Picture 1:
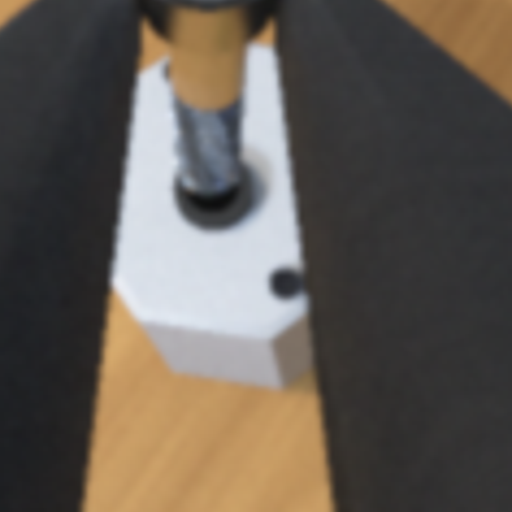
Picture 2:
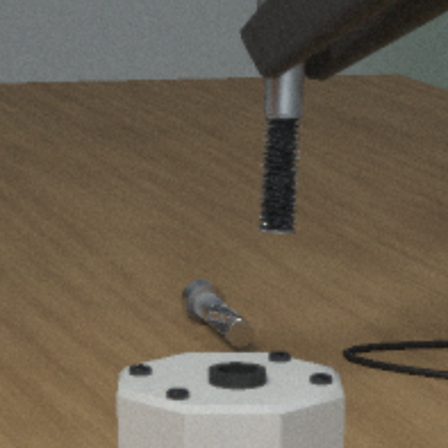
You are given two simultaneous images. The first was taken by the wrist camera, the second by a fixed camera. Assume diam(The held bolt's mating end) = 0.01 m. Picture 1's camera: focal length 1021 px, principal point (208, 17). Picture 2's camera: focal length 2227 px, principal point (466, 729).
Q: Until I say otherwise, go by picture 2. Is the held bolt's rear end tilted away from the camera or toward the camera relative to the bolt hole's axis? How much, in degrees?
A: away, 6 deg
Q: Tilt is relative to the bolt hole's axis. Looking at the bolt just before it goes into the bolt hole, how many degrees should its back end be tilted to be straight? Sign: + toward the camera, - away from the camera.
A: +6°
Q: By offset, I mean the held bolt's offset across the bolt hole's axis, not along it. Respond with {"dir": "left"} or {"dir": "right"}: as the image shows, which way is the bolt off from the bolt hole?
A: {"dir": "right"}
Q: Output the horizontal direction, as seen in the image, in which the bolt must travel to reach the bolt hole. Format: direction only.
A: left
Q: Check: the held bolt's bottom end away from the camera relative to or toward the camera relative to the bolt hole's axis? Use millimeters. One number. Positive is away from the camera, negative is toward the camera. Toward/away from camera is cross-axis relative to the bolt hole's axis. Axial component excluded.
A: -3.0
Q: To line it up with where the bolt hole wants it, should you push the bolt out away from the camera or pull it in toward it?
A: Push out
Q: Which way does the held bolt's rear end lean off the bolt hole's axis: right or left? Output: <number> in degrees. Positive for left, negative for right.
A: -3
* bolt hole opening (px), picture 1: (212, 186)
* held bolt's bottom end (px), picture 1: (208, 163)
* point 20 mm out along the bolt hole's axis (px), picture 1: (200, 144)
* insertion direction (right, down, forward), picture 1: [0.11, 0.50, 0.86]
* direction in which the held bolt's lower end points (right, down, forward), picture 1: [0.00, 0.51, 0.86]
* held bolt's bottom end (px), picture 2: (276, 231)
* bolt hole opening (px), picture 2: (237, 369)
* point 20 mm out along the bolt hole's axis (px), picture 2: (236, 292)
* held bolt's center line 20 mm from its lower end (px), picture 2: (281, 150)
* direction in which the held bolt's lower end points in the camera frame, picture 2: [-0.08, 0.95, 0.30]
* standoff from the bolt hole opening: 36.1 mm
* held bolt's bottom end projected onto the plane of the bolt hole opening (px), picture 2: (277, 372)
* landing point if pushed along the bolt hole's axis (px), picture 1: (230, 239)
